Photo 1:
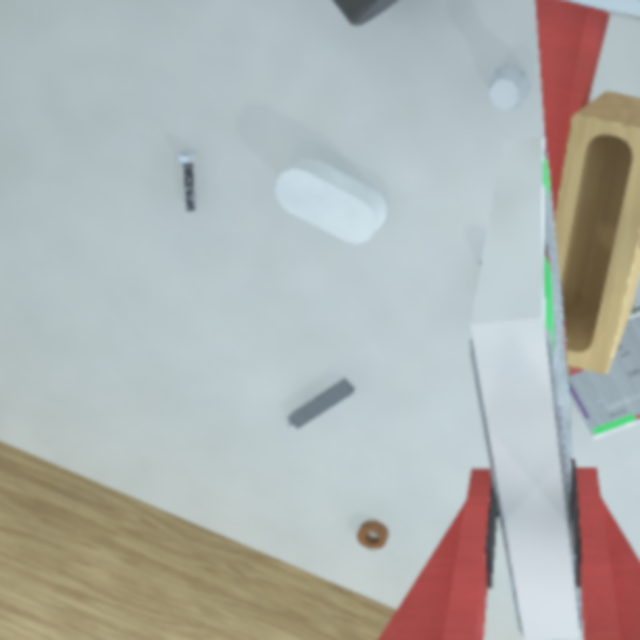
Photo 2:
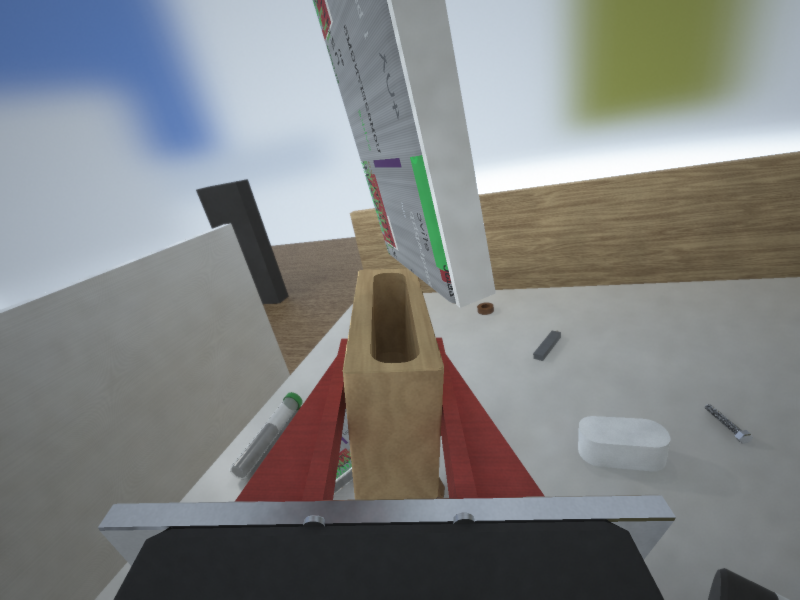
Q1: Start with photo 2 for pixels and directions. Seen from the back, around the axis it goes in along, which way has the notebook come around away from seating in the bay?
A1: Counterclockwise
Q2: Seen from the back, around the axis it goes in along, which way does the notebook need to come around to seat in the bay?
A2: Clockwise
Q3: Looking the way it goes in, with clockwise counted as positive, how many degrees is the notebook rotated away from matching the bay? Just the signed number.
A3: -15
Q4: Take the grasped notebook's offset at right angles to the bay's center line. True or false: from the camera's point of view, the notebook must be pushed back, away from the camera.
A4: False
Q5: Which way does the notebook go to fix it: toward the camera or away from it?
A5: Toward the camera, 2.1 mm.
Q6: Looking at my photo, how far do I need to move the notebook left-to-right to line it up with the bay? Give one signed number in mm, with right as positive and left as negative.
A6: -15.1 mm
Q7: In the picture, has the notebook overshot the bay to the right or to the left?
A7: It has overshot to the right.
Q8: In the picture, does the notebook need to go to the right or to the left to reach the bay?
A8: It needs to go to the left.
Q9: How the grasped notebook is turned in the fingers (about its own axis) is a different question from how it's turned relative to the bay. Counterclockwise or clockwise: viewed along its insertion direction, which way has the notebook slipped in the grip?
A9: It has slipped counterclockwise in the grip.
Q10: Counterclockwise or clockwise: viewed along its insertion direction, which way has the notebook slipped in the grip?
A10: It has slipped counterclockwise in the grip.
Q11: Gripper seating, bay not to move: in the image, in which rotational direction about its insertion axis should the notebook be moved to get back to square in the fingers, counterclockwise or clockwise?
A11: Clockwise
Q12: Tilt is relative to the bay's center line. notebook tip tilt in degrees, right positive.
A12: 15
